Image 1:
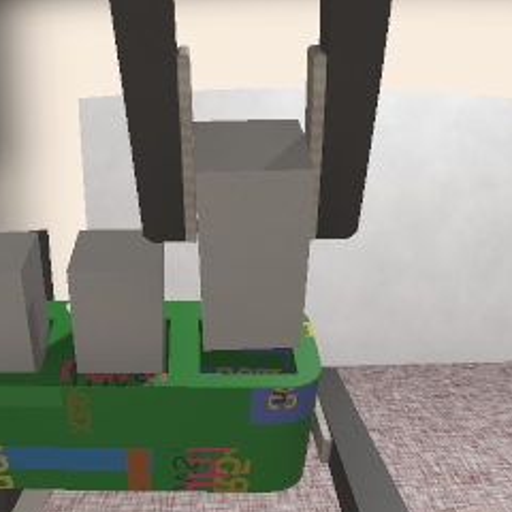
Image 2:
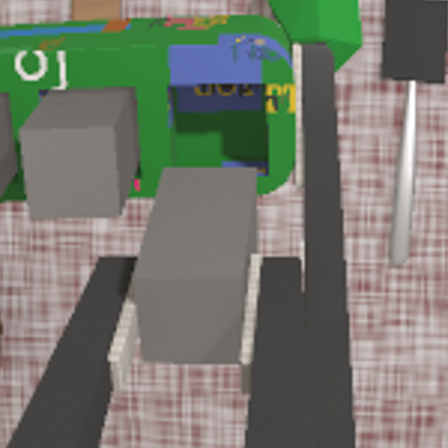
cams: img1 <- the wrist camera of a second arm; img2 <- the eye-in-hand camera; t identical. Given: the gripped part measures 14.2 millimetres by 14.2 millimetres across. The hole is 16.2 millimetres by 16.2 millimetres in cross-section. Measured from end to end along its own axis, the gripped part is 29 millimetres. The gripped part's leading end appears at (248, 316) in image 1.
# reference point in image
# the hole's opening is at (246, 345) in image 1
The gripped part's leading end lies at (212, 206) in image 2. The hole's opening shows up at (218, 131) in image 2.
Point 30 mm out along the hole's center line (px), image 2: (210, 199)
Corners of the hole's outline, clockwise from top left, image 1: (198, 319), (286, 320), (298, 374), (199, 373)
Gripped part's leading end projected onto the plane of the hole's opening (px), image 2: (215, 180)

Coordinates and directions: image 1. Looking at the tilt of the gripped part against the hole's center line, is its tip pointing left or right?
Right

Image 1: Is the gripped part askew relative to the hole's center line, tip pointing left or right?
Right

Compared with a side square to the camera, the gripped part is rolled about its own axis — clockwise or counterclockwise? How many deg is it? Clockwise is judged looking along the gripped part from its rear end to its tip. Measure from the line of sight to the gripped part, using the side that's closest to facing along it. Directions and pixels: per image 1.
Counterclockwise, 5°

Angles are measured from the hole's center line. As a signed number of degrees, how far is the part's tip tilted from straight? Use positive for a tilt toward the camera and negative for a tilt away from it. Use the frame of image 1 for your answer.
-9°
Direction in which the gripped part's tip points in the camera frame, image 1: [0.06, 0.66, 0.75]
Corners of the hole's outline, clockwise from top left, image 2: (167, 85), (267, 82), (268, 176), (172, 178)
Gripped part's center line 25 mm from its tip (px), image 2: (194, 302)

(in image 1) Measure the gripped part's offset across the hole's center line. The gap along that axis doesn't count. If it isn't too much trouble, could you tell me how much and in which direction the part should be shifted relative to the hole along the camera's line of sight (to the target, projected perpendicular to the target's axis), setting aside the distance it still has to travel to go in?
8.6 mm away from the camera

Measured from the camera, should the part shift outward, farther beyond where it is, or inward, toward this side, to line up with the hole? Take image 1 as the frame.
Outward
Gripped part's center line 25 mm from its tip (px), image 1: (250, 173)
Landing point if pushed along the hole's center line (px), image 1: (244, 375)

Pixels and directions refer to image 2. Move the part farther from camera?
No

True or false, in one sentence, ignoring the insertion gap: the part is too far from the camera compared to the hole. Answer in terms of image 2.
True, it is too far from the camera.
